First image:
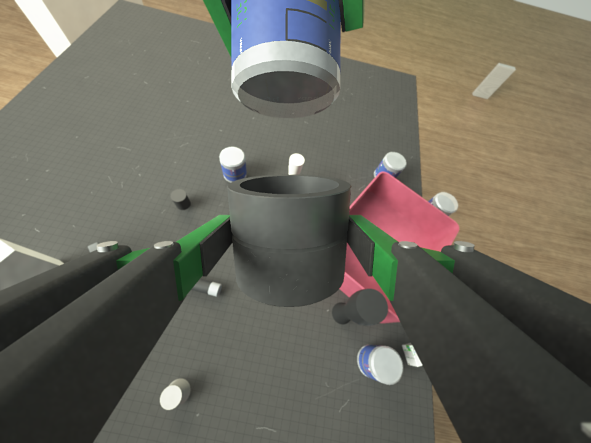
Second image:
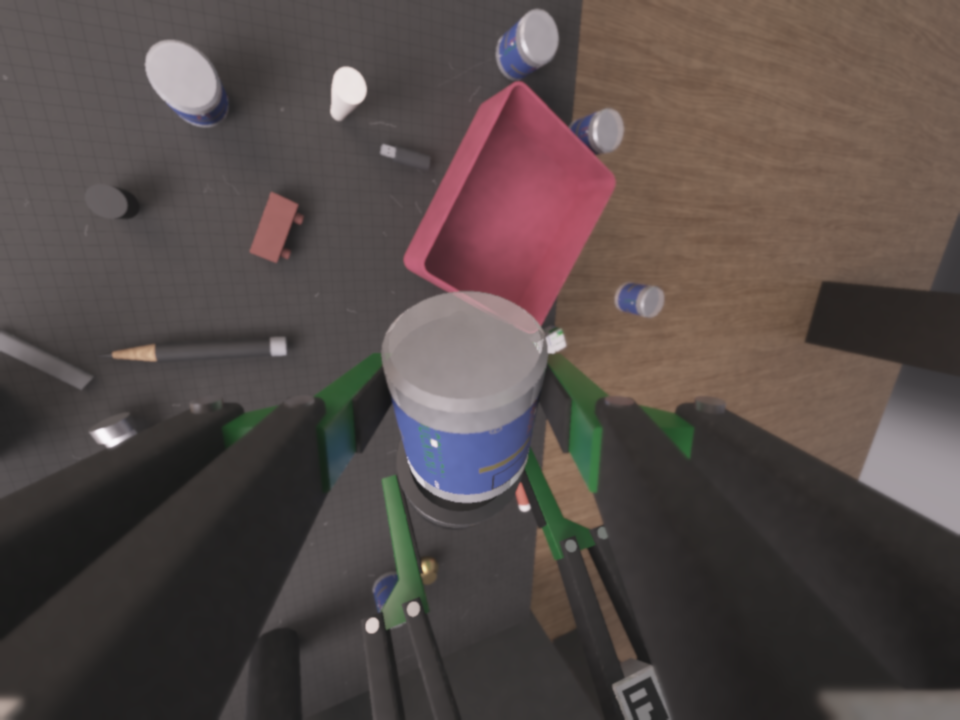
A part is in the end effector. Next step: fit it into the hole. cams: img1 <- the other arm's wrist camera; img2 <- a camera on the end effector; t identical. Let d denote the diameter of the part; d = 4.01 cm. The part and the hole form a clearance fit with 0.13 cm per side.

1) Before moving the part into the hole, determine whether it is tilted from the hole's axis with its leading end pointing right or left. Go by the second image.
Right

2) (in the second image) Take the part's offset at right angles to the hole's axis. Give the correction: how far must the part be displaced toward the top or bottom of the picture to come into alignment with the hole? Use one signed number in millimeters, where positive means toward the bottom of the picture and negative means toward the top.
-3.3 mm

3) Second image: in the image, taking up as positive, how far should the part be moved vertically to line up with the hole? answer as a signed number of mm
+3.3 mm

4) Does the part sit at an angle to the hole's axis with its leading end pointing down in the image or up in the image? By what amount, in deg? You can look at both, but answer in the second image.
Down, 17 degrees

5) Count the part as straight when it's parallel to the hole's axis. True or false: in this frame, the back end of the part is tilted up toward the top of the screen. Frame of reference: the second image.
True
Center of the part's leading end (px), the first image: (286, 99)
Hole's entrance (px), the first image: (289, 183)
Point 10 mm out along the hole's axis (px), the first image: (289, 159)
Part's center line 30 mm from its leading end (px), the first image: (286, 18)
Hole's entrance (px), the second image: (461, 456)
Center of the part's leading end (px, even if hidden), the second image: (468, 445)
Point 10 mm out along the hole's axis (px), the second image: (462, 450)
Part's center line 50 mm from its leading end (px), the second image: (465, 339)
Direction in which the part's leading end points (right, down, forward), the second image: [-0.01, 0.67, 0.74]
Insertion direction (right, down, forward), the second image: [-0.11, 0.43, 0.90]
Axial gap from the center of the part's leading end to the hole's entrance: 32.6 mm
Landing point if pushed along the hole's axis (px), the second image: (461, 464)
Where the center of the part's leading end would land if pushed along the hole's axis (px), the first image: (287, 184)

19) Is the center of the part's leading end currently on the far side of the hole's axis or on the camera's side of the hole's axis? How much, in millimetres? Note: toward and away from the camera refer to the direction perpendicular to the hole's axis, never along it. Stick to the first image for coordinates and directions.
Camera's side, 3.2 mm

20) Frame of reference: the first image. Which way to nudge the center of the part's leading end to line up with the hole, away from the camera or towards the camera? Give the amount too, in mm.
Away, 3.2 mm
